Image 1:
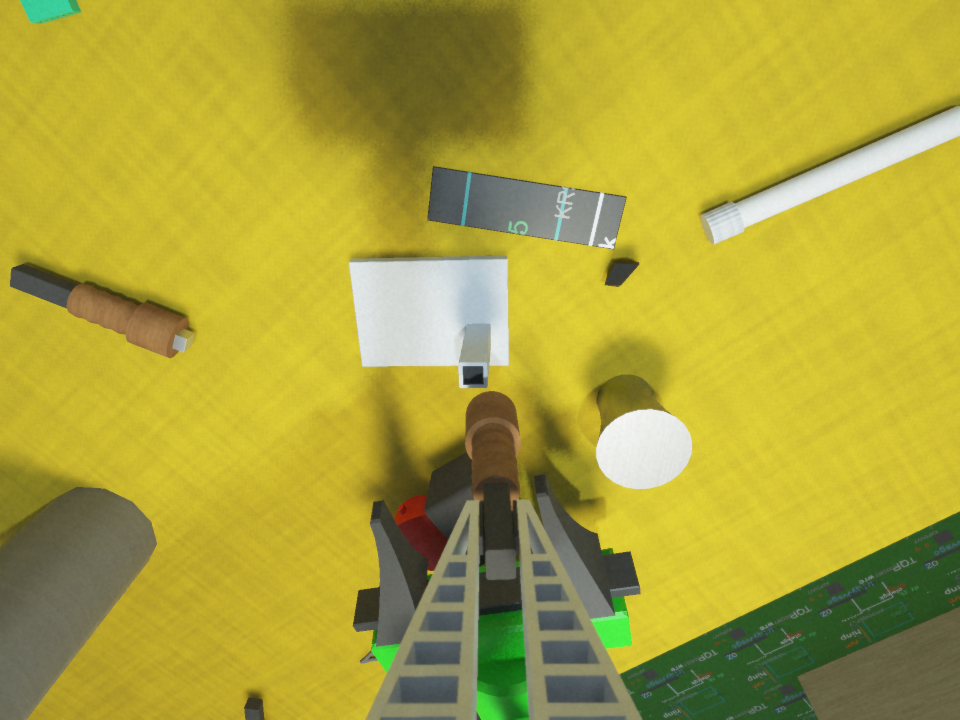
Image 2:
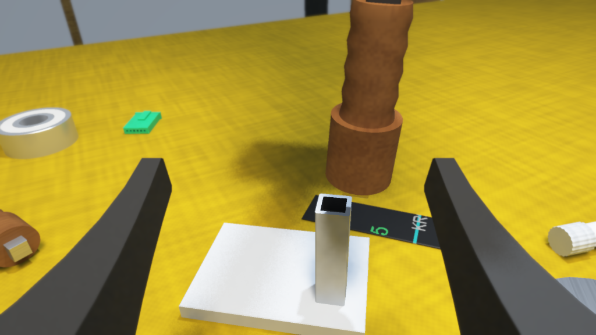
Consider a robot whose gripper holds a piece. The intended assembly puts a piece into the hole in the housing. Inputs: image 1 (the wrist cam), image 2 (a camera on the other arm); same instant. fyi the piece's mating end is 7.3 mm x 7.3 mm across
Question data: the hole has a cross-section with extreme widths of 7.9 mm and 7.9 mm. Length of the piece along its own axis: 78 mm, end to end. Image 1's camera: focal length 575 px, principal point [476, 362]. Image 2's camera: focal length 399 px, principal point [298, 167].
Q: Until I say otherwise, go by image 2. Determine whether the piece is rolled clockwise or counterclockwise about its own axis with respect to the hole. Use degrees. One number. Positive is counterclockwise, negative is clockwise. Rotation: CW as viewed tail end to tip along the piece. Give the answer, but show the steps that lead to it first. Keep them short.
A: Across its tip, its midline runs from [343, 188] to [368, 191]
Matched to the hole, that would run from [343, 188] to [368, 191]
So it's rolled about 0°
Final answer: 0

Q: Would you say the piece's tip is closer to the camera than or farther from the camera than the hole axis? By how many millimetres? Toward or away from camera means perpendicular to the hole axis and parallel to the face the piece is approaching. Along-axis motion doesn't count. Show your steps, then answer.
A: Image 2: tip at [355, 190], hole at [333, 204]
Image 1: tip at [490, 408], hole at [473, 375]
Let g be the gap along the axis, d the offset away from image 2's camera, and s the offset to the right in image 2
s ≈ 6.4 mm
In image 2 it looks 4.4 mm out along the axis: 0.81 g + 0.59 d - 0.02 s = 4.4
In image 1 it looks 11.1 mm out along the axis: 0.44 g - 0.88 d - 0.2 s = 11.1
Solving: g = 11.6 mm, d = -8.3 mm
Final answer: 8.3 mm closer

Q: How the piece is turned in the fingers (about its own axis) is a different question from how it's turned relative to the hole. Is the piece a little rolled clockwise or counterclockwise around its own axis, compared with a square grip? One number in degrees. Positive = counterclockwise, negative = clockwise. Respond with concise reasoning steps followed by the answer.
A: Across its tip, its midline runs from [343, 188] to [368, 191]
Square in the fingers, that would run from [343, 188] to [368, 191]
So it's rolled about 0°
Final answer: 0

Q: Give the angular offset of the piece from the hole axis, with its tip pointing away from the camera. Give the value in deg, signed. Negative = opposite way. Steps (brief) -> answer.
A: If it were straight, the piece would be seen about 56° from end-on
It's seen about 56° from end-on
Its tail end leans 56 - 56 = 0°
Final answer: 0

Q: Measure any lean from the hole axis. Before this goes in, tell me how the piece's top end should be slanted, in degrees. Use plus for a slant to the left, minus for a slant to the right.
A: +4°

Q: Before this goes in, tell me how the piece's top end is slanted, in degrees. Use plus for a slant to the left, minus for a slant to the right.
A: -4°
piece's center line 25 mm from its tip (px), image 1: [493, 445]
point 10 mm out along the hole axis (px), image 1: [471, 387]
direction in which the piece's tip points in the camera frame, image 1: [-0.01, -0.42, 0.91]
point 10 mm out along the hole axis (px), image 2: [334, 178]
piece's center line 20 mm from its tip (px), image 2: [364, 127]
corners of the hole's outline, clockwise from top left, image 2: [323, 196], [347, 198], [345, 212], [320, 210]
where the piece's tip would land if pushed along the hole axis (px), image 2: [353, 221]
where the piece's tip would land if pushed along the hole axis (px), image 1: [491, 393]

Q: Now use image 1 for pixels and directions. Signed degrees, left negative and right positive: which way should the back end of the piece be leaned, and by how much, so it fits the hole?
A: -4°

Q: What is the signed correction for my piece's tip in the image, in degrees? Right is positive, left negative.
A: 4°
